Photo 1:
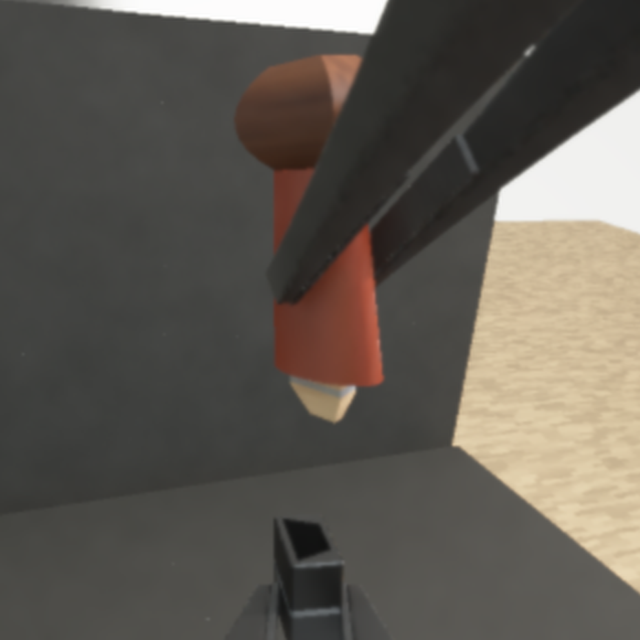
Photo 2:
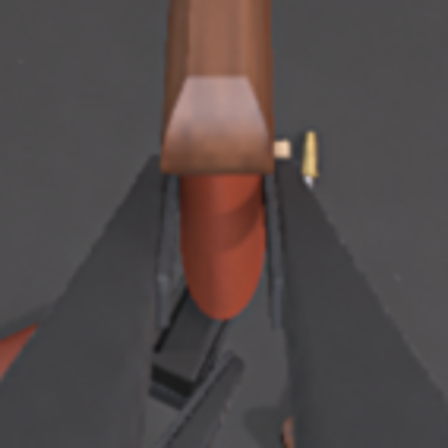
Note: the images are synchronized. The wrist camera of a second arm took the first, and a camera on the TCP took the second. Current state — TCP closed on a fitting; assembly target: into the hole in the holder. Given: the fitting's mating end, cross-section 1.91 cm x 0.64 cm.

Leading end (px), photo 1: (327, 416)
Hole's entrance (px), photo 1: (307, 537)
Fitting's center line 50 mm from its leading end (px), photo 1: (316, 176)
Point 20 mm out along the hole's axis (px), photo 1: (309, 456)
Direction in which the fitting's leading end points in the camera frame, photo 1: [0.05, 0.93, 0.36]
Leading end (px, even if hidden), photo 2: (223, 257)
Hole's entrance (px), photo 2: (193, 313)
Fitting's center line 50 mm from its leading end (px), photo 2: (219, 108)
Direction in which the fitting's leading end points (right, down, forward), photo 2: [0.04, 0.64, 0.77]
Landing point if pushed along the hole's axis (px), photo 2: (216, 315)
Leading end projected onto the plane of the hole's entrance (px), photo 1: (324, 532)
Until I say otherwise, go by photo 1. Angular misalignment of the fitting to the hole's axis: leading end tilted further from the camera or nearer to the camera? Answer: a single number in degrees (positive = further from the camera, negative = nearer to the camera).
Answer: 0
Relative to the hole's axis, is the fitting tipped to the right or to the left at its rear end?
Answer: Left
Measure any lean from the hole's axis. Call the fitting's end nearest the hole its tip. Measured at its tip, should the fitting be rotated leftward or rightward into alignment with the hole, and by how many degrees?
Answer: Leftward, 4°
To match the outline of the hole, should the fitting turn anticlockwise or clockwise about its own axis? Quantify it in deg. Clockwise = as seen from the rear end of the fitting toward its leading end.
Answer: Clockwise, 24°
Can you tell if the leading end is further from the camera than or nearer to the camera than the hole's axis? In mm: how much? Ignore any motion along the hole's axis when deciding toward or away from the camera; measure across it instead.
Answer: Further, 2.6 mm
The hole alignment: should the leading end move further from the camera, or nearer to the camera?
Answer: Nearer
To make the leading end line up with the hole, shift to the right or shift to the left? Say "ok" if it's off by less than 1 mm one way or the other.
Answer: Left
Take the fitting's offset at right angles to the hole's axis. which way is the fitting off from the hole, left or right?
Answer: right
